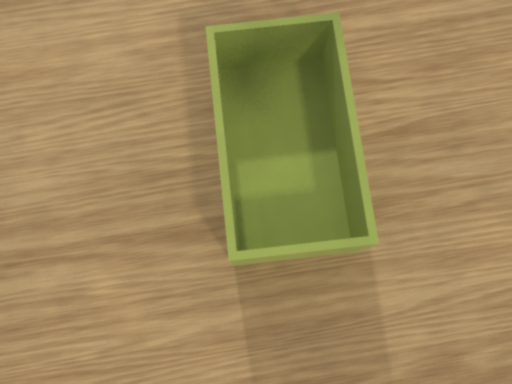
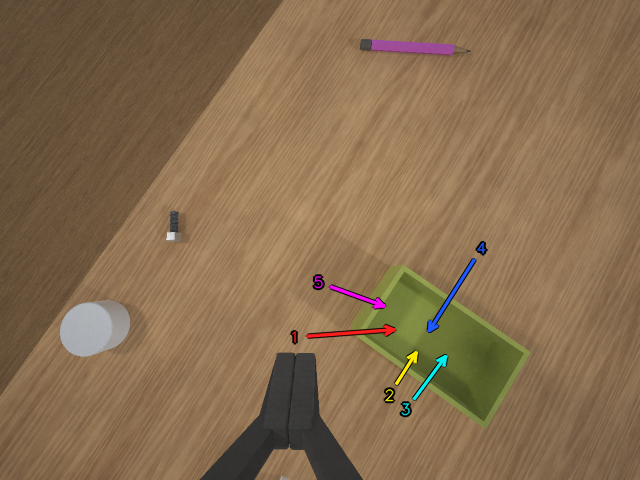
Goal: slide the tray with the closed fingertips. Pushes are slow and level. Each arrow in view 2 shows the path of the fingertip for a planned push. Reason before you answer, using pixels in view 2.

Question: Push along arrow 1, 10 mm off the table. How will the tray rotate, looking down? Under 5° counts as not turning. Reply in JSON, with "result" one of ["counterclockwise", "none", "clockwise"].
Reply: Center of mass: [430, 336]
Path: [308, 336] to [393, 329]
Looking along the push, its line passes 7 mm left of the center of mass.
Pushing on the left turns it clockwise.
Answer: {"result": "clockwise"}
